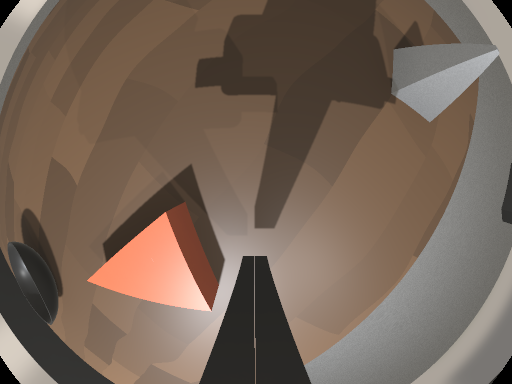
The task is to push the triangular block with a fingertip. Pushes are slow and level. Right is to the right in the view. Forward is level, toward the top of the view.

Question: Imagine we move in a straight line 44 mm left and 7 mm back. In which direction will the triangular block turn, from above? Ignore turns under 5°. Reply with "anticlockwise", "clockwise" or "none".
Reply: none

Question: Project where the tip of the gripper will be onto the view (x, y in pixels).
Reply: (181, 271)

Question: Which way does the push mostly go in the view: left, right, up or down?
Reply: left

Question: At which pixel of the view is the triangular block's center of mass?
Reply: (153, 264)

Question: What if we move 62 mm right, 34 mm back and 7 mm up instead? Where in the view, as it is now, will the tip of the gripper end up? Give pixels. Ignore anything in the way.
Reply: (349, 306)

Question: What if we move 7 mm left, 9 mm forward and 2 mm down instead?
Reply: (241, 249)

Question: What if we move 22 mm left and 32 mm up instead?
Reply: (202, 300)
